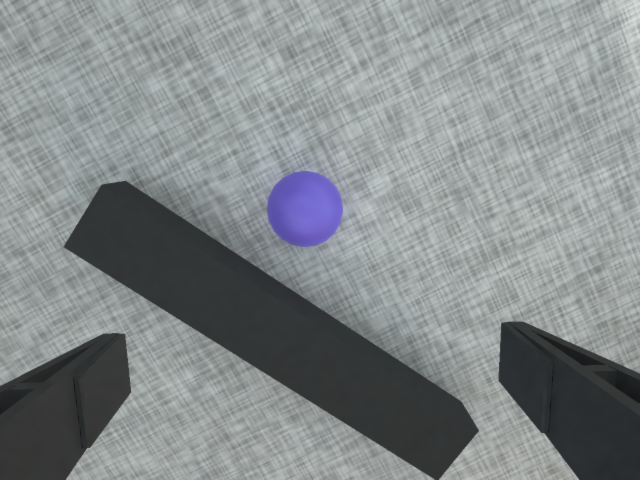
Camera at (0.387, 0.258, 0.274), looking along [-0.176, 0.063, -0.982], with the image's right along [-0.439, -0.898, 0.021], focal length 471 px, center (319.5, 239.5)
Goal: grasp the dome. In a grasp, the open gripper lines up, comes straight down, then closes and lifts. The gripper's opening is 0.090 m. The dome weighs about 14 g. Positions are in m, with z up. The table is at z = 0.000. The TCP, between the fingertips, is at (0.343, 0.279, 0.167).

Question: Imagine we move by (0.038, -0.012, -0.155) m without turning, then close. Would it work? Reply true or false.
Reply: false

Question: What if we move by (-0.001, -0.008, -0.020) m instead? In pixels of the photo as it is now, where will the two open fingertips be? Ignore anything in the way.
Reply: (183, 322) and (499, 313)

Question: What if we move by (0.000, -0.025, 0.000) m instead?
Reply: (219, 319) and (593, 308)
